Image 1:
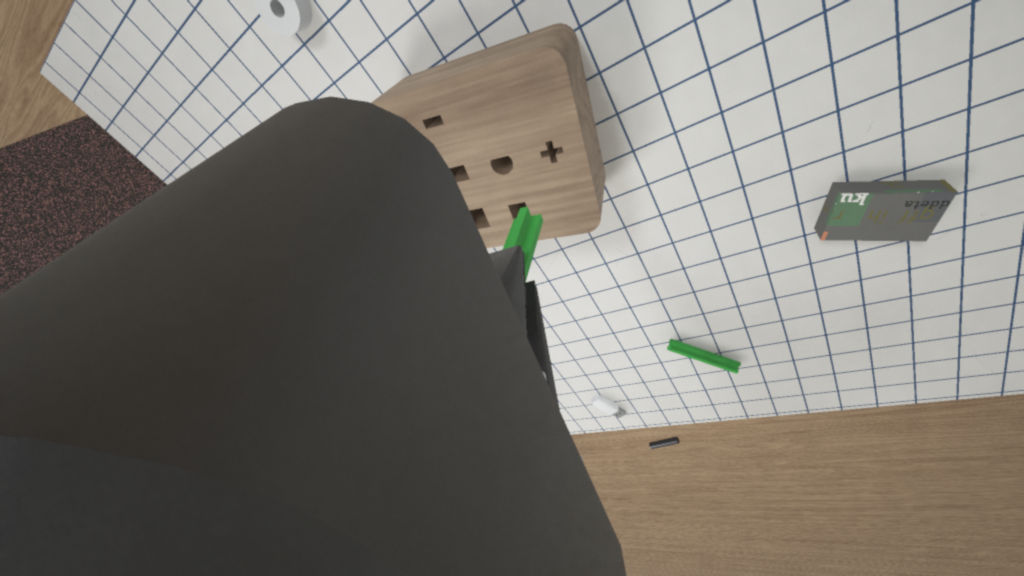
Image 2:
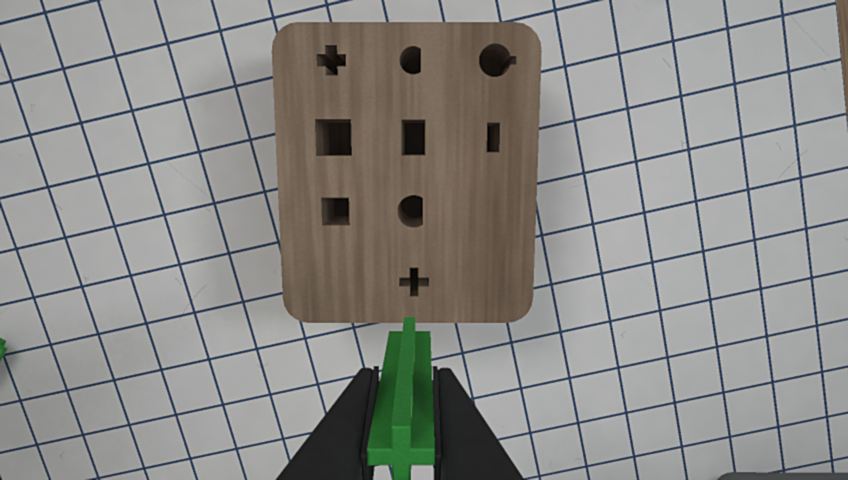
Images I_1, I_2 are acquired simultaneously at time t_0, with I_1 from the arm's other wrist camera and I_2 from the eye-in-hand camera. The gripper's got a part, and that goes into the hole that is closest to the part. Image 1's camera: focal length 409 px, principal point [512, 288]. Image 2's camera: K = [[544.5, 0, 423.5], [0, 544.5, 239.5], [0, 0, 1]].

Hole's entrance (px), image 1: [551, 152]
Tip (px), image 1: [528, 219]
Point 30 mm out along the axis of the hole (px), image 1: [541, 180]
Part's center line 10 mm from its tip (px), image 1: [524, 233]
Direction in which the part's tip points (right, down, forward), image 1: [0.21, -0.67, 0.71]
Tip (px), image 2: [409, 336]
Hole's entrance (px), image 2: [413, 282]
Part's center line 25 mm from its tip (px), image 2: [407, 372]
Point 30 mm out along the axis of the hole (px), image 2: [412, 303]
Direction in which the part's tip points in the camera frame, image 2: [0.00, -0.17, 0.98]
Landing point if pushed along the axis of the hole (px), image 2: [413, 282]
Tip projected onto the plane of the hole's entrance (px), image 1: [551, 152]
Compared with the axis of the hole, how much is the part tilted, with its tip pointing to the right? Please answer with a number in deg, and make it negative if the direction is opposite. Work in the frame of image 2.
0
